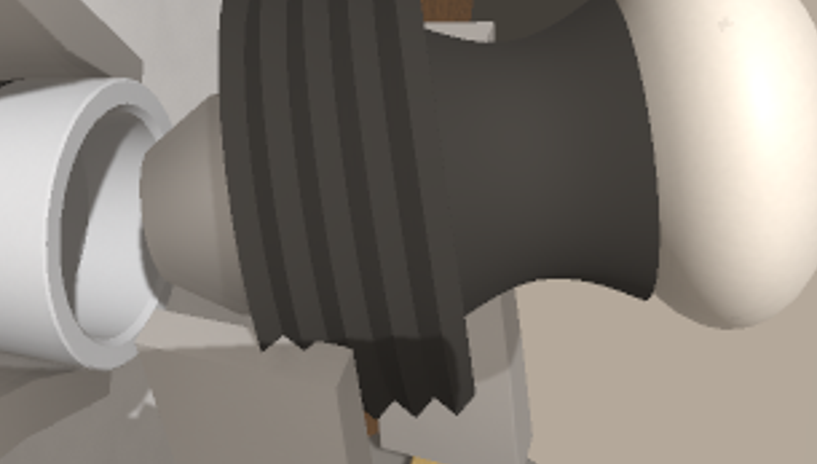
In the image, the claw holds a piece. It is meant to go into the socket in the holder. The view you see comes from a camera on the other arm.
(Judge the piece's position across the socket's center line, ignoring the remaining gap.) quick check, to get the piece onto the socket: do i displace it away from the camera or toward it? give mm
away from the camera, 2.0 mm

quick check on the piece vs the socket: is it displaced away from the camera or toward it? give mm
toward the camera, 2.0 mm

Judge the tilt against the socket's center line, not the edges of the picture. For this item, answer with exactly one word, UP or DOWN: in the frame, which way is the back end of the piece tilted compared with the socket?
UP

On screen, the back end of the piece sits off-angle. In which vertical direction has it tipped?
Up

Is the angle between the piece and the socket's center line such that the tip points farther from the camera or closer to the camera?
closer

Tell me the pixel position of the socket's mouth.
(124, 226)

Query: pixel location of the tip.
(162, 214)

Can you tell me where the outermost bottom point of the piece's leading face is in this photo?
(171, 282)

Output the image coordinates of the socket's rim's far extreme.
(172, 230)

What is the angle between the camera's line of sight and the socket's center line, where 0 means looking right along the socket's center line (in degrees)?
62

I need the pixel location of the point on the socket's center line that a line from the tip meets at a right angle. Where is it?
(167, 230)

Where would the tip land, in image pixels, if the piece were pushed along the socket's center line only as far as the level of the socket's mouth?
(119, 211)
